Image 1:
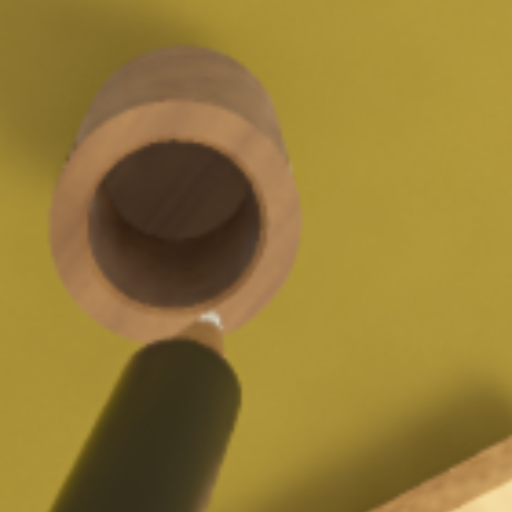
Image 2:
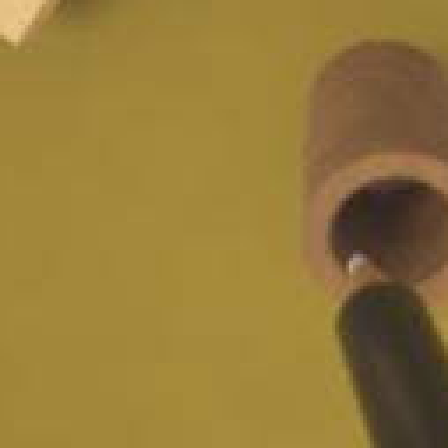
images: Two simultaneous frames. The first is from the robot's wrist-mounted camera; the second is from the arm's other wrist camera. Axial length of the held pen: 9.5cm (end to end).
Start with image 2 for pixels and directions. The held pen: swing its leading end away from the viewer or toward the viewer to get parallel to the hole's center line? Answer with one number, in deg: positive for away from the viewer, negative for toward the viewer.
-7
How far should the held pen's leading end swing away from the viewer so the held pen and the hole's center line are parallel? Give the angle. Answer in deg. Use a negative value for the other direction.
-7
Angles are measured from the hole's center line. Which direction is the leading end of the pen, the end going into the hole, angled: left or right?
left
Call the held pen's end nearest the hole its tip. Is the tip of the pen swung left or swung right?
It's swung left.
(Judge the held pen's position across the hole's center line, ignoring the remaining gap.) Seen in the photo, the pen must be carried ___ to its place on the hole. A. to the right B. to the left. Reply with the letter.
A
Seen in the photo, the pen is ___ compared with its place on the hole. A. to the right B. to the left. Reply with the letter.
B
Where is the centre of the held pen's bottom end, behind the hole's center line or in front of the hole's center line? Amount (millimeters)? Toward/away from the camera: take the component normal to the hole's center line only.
in front, 3.7 mm
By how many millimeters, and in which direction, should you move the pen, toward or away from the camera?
3.7 mm away from the camera
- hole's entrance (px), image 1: [172, 228]
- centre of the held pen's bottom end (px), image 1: [212, 316]
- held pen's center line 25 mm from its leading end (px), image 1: [146, 471]
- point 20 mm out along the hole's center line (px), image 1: [167, 301]
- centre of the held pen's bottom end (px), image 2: [356, 258]
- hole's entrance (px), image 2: [395, 237]
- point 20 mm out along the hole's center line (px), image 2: [408, 348]
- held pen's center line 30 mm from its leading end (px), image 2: [422, 424]
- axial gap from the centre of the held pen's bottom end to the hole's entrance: 9.4 mm
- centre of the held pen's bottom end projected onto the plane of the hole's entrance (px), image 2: [354, 211]
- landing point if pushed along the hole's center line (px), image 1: [211, 281]
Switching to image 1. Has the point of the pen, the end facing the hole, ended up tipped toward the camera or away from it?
Toward the camera
